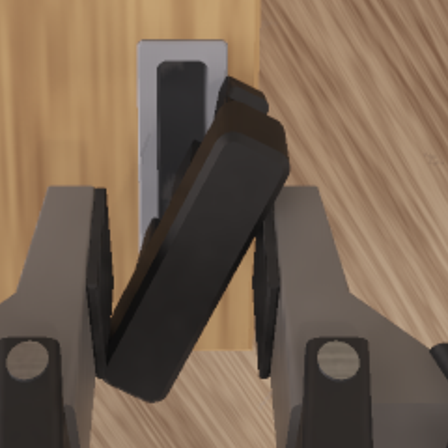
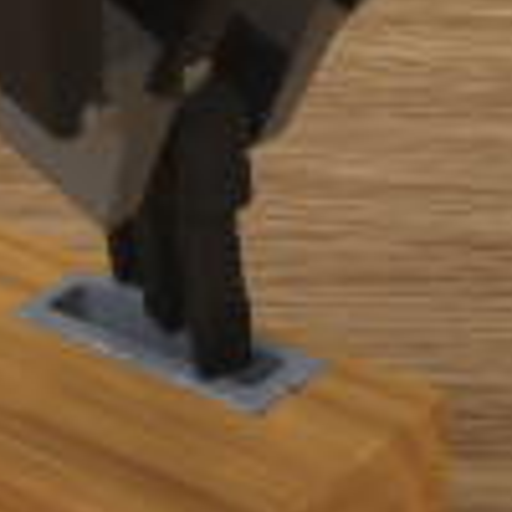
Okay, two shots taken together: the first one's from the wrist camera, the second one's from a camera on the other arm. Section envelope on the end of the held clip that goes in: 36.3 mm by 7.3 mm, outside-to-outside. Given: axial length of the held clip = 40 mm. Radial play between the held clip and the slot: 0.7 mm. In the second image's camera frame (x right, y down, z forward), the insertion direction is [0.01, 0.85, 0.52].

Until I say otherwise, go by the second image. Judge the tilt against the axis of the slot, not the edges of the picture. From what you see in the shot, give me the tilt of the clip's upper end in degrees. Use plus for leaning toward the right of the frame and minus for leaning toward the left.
-4°
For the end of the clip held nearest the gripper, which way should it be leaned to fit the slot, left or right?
right
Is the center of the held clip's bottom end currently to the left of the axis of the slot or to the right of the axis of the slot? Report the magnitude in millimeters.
2 mm right
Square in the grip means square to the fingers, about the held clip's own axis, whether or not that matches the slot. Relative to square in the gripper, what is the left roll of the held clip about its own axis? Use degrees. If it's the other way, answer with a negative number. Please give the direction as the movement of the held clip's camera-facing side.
26
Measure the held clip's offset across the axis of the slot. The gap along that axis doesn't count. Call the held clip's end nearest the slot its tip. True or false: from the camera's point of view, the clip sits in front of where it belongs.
False
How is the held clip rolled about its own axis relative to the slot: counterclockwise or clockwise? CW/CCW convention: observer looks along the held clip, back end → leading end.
Clockwise
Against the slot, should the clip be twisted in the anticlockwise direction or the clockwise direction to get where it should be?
anticlockwise
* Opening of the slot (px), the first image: (182, 165)
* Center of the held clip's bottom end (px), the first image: (203, 164)
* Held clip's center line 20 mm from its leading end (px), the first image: (198, 212)
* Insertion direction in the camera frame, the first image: [0.00, -0.24, 0.97]
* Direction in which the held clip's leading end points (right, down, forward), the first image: [0.07, -0.21, 0.98]
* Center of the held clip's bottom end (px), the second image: (179, 318)
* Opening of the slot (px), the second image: (163, 332)
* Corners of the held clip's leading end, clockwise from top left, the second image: (111, 275), (157, 261), (254, 365), (204, 382)
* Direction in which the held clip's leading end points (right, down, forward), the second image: [0.07, 0.83, 0.55]
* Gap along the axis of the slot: 0 mm
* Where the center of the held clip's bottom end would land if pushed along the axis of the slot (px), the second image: (180, 321)
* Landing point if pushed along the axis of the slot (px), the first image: (203, 163)
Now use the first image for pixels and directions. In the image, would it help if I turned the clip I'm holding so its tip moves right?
No
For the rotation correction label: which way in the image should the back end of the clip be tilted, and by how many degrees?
Right, 4°
